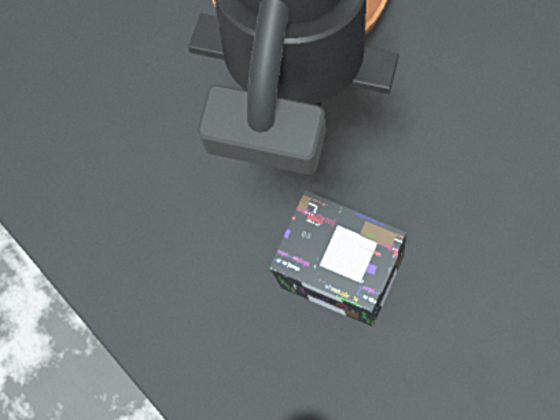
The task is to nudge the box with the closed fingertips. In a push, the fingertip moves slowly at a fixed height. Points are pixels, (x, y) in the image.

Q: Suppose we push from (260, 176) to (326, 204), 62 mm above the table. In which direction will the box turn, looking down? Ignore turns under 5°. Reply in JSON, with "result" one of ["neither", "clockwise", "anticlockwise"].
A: {"result": "clockwise"}
